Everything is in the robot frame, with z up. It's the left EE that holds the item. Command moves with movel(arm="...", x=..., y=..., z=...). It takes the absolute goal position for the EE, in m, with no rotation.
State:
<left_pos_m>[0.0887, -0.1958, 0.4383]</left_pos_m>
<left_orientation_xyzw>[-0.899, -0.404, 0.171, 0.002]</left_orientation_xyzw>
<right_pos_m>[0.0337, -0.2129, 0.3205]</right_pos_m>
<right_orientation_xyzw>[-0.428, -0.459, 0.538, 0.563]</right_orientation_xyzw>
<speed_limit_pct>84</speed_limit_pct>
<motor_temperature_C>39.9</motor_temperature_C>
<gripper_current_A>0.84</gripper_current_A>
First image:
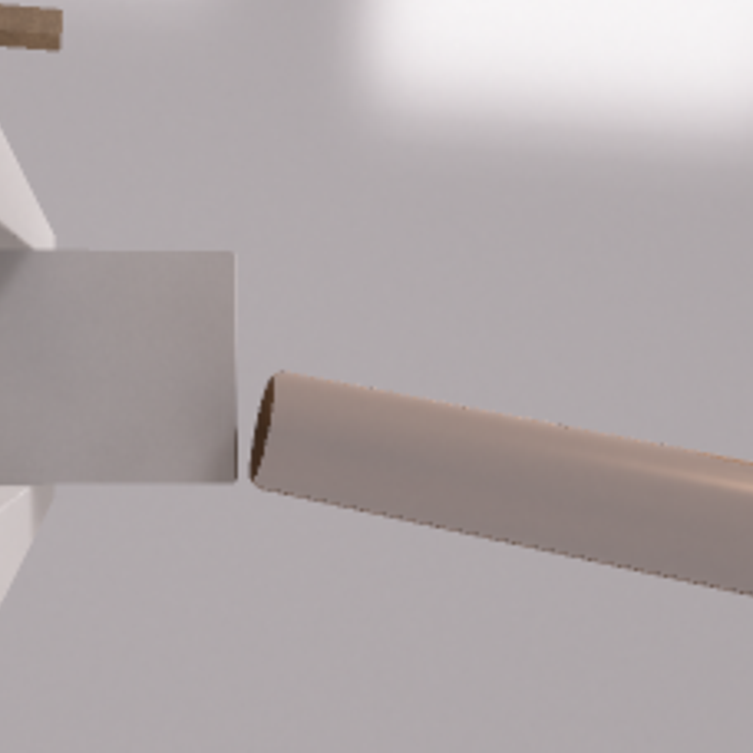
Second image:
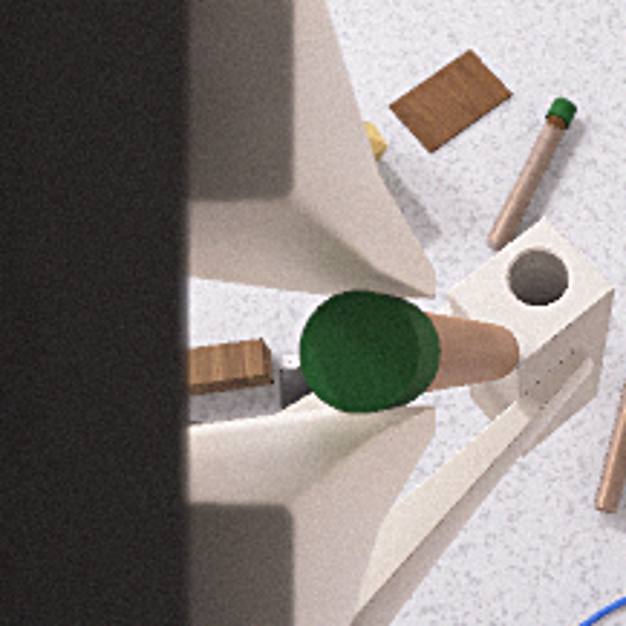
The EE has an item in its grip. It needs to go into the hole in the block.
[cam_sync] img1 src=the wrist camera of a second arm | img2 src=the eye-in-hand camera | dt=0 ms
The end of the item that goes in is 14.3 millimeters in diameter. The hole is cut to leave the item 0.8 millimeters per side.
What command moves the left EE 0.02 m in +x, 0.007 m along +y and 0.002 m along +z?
movel(arm="left", x=0.1087, y=-0.1888, z=0.4403)
